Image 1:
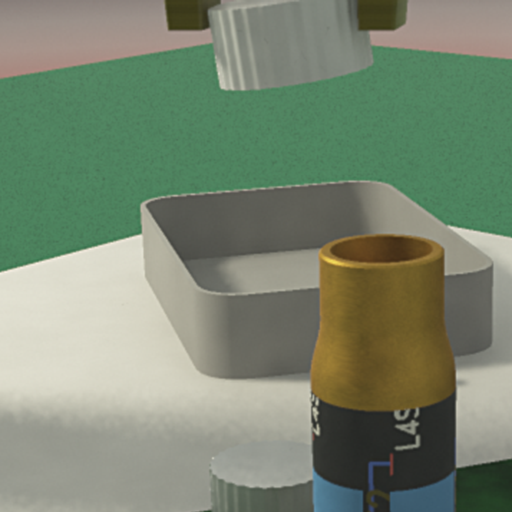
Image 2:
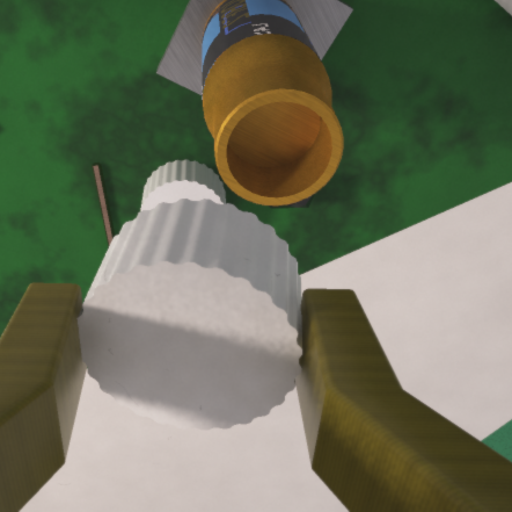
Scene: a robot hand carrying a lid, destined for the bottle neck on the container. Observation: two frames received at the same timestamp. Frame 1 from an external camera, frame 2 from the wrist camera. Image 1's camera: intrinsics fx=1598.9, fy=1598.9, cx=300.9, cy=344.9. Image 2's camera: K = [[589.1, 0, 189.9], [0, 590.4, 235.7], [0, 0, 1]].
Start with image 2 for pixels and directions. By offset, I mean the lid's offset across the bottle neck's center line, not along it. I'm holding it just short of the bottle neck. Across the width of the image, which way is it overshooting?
To the left.
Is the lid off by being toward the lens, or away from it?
Away from the lens, 3.2 mm.
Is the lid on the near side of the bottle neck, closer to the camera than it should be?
No
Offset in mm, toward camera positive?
-3.2 mm
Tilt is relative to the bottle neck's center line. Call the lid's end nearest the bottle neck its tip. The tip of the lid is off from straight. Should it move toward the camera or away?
toward
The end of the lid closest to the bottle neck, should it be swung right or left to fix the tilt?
It should be swung left.
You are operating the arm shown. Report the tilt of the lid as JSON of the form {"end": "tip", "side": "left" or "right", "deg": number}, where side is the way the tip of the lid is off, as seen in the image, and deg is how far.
{"end": "tip", "side": "right", "deg": 7}
